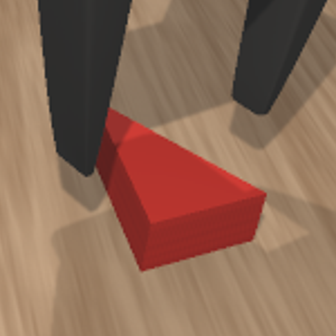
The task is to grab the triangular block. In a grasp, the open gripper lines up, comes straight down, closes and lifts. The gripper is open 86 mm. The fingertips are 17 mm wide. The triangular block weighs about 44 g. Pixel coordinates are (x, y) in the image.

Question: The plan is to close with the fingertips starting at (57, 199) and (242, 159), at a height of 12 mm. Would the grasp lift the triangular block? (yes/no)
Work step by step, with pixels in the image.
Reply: Way in: clear.
The fingers overlap it by 11 mm from their tips.
Width at the pads: 34 mm
Once gripped, the pads press on it about 20° from head-on.
Weight: about 44 g
Center of mass: (162, 191), 8 mm horizontally from the middle of where it's gripped
The pads can hold that.
Answer: yes
